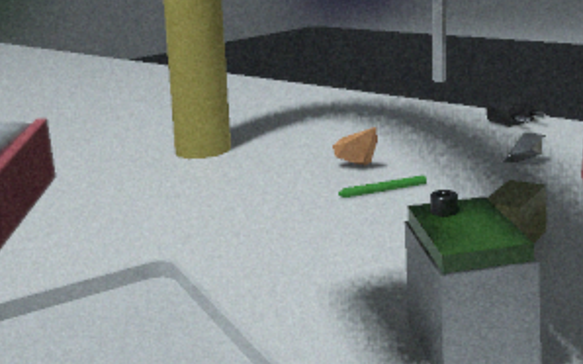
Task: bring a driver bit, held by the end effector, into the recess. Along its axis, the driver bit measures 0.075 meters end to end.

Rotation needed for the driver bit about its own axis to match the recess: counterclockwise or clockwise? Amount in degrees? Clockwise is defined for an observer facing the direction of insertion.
Hard to tell from this view: somewhere between 49° clockwise and 18° counterclockwise. A closer look or another angle would help.

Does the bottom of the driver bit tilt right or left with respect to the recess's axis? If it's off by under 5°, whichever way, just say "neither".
neither

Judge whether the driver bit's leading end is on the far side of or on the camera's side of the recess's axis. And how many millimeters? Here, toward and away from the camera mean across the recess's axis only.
Hard to tell from this view: probably between 5.0 mm to the camera's side and 5.0 mm to the far side. A closer look or another angle would help.

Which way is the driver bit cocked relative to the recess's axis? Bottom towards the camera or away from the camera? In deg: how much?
Away, 6°
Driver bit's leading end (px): [439, 80]
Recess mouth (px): [443, 193]
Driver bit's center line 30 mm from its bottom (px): [439, 9]
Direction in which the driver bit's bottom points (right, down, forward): [0.02, 0.98, 0.21]
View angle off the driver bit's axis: 73°

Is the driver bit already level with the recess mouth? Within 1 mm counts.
No
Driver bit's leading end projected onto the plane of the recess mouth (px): [443, 192]
